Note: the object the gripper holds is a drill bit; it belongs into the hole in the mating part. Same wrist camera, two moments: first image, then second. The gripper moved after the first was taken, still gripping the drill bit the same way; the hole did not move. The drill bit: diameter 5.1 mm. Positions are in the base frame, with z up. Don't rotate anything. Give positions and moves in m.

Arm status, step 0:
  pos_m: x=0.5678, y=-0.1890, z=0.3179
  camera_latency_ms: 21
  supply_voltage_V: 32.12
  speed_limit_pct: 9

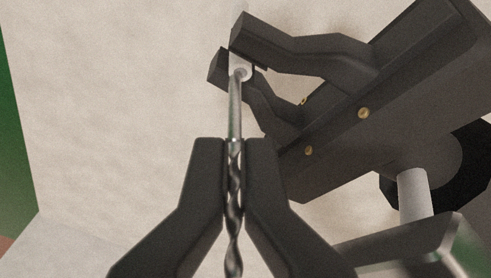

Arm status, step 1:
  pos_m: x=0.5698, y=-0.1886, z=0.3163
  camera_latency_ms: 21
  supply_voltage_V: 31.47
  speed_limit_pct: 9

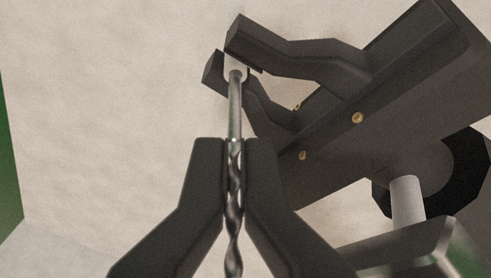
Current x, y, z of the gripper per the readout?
x=0.5698, y=-0.1886, z=0.3163
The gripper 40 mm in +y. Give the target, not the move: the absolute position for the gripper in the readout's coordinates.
x=0.5698, y=-0.1486, z=0.3163
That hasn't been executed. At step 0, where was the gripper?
x=0.5678, y=-0.1890, z=0.3179
